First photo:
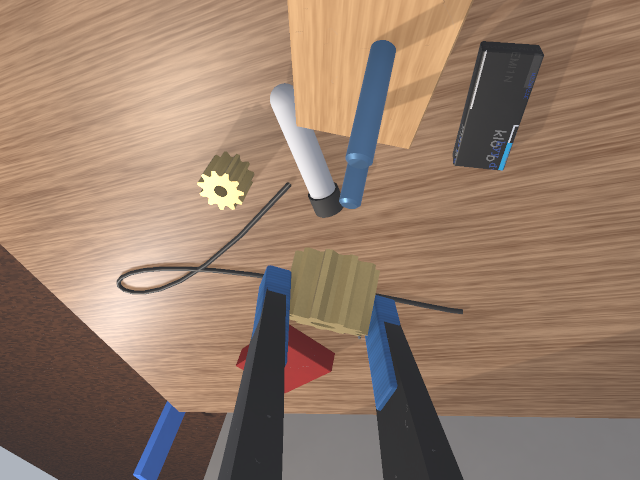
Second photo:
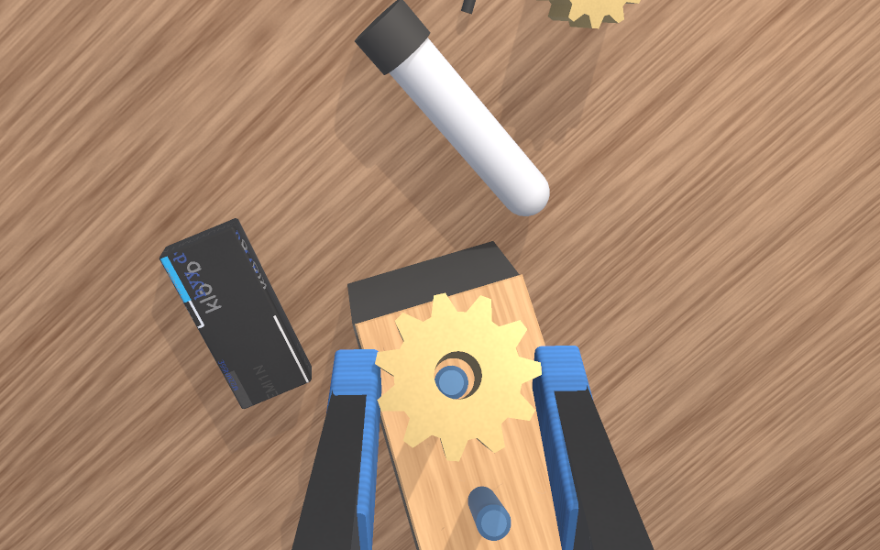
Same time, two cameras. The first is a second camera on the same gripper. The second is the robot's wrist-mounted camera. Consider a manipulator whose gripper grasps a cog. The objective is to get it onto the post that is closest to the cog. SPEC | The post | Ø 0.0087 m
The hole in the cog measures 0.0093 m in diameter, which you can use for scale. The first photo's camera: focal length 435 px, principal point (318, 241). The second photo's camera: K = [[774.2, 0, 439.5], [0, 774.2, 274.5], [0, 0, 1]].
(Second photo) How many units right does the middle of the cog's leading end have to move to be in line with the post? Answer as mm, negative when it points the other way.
0.2

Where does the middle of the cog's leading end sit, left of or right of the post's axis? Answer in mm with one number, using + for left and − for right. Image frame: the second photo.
0.2

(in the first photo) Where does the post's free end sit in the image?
(349, 205)

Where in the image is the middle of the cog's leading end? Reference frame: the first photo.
(337, 262)

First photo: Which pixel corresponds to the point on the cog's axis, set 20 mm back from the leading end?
(325, 314)

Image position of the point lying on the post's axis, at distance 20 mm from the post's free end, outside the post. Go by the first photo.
(338, 254)

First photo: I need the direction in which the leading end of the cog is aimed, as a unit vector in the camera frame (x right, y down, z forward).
[0.22, -0.93, 0.28]

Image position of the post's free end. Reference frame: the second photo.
(451, 382)

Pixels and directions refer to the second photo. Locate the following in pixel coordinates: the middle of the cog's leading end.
(453, 379)

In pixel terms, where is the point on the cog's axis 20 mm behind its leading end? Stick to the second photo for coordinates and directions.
(457, 375)

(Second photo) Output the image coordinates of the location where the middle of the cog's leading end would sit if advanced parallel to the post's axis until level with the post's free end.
(450, 381)

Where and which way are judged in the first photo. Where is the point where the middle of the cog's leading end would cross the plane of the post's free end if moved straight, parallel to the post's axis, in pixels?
(349, 206)
